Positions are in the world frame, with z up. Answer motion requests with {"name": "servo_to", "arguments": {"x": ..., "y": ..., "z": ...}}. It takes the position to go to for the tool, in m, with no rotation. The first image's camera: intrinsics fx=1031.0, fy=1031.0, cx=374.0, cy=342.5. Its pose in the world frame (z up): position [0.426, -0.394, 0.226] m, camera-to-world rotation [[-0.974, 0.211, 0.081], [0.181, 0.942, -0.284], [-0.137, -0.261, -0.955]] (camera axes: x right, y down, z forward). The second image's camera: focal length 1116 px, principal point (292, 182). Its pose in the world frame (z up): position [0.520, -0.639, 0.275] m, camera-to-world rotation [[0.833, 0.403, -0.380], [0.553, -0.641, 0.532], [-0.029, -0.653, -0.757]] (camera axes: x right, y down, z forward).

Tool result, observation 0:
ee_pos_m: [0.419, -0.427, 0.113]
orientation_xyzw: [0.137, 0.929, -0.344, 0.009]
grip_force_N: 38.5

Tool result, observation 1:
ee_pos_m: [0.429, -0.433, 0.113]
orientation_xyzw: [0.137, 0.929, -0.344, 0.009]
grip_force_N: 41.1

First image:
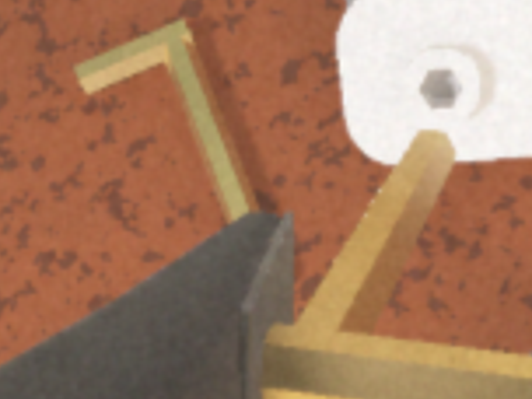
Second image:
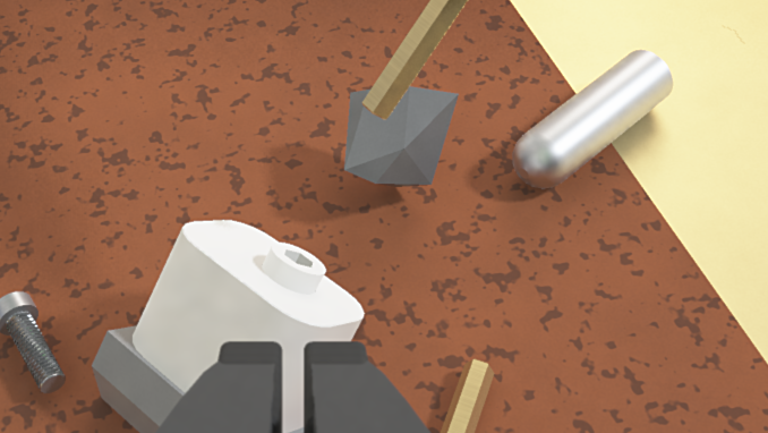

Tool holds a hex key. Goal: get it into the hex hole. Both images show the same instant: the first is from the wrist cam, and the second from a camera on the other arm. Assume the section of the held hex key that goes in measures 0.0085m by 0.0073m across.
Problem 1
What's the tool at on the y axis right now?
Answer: -0.433
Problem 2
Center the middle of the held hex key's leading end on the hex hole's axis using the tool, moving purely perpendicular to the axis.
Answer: {"name": "servo_to", "arguments": {"x": 0.429, "y": -0.434, "z": 0.114}}
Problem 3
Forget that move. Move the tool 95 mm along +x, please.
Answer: {"name": "servo_to", "arguments": {"x": 0.524, "y": -0.433, "z": 0.113}}
